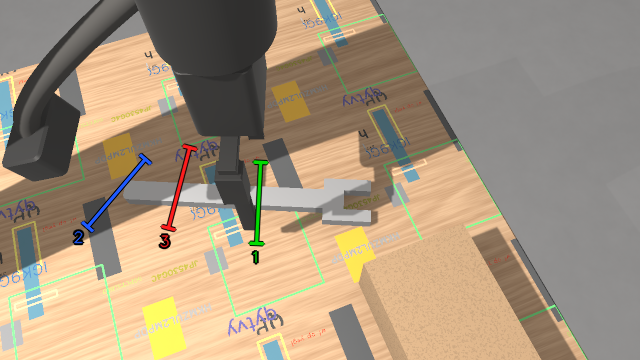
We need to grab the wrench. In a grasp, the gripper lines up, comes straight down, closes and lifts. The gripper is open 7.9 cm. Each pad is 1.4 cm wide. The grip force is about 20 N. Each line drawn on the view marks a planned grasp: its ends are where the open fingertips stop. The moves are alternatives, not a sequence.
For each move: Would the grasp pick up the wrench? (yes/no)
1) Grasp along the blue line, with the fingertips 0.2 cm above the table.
no
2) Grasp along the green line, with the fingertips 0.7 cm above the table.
yes
